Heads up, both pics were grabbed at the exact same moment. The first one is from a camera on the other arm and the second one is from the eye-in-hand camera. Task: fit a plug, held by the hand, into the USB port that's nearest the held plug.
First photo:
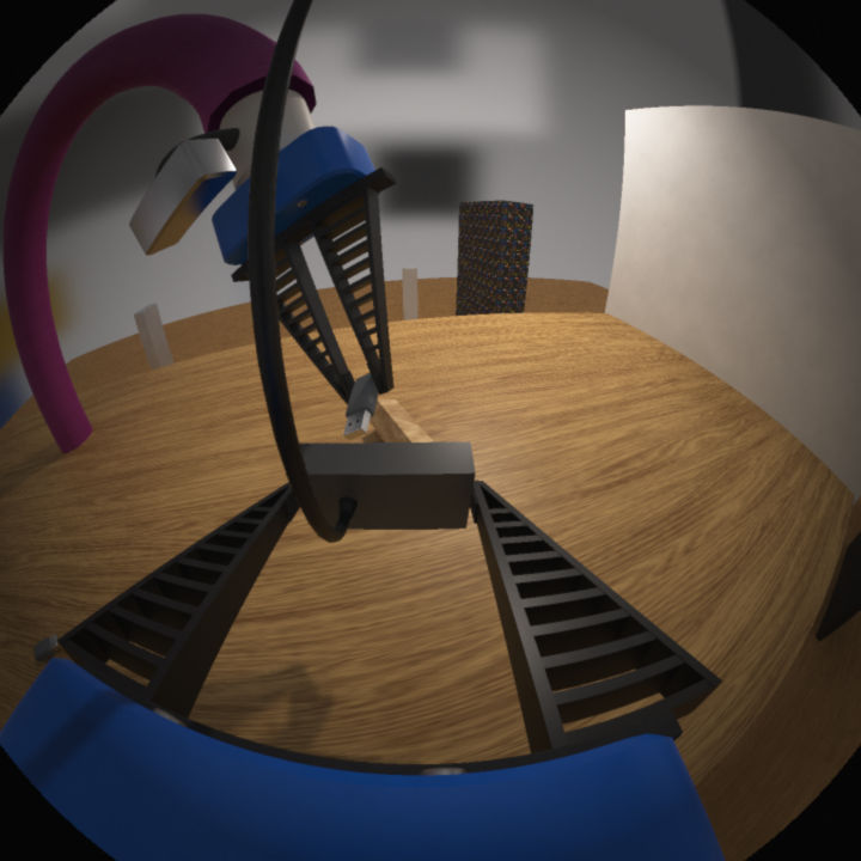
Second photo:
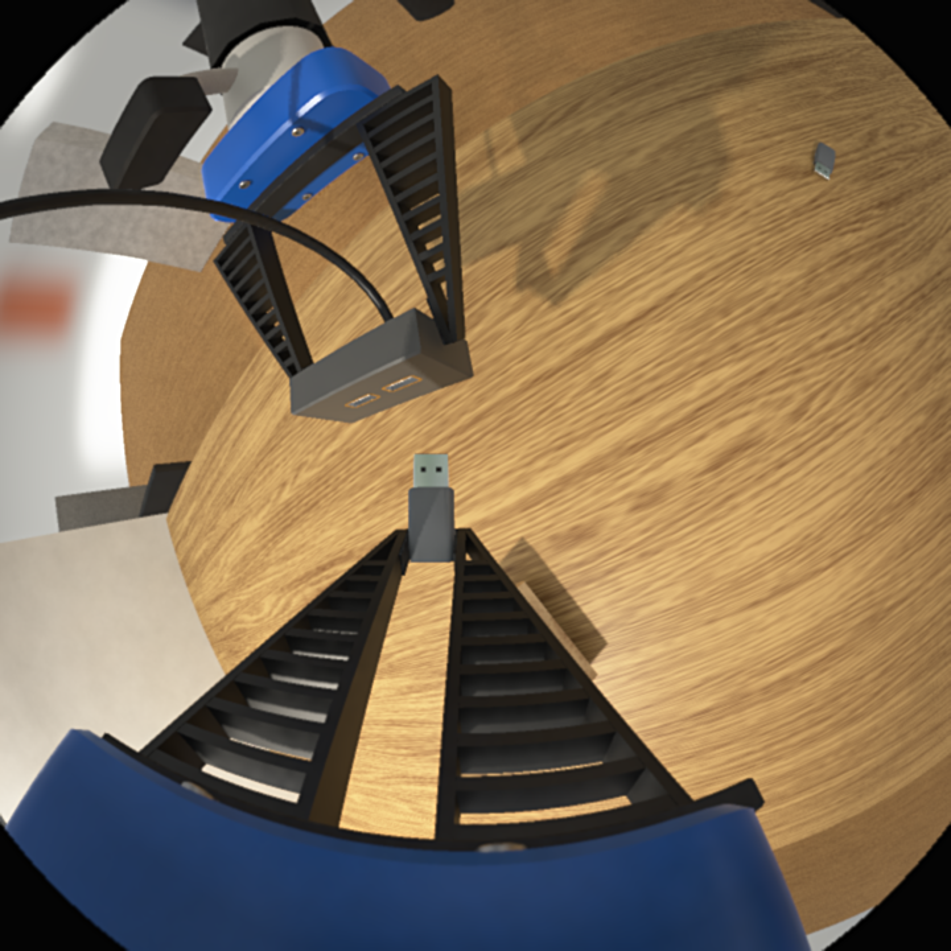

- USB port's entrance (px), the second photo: (401, 383)
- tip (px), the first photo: (354, 434)

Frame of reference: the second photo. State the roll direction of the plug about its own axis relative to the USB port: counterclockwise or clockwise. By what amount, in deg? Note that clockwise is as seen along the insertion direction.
clockwise, 32 deg

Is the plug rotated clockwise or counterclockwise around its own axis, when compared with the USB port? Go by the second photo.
clockwise
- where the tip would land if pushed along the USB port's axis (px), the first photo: (345, 478)

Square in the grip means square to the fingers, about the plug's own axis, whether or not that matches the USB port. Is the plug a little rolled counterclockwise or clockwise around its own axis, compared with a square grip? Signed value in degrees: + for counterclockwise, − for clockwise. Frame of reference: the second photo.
-5
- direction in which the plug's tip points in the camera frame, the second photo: [-0.03, -0.98, 0.21]

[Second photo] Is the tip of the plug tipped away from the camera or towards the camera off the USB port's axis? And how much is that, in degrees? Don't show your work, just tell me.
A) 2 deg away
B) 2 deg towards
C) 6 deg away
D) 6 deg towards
C

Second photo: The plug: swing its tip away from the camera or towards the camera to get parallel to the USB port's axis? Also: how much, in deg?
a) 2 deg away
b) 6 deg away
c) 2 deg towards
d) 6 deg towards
d
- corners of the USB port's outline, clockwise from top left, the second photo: (383, 388), (411, 376), (419, 379), (392, 390)
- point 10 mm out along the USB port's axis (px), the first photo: (356, 452)
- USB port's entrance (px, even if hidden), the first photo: (353, 470)

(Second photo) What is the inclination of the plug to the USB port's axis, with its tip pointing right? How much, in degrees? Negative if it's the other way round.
9

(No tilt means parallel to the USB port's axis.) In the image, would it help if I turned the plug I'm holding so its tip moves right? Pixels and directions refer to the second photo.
No
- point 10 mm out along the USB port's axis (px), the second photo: (405, 410)
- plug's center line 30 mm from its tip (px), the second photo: (431, 541)
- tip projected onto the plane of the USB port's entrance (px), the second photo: (419, 383)
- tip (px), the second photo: (431, 455)
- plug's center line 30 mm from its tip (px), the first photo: (365, 389)
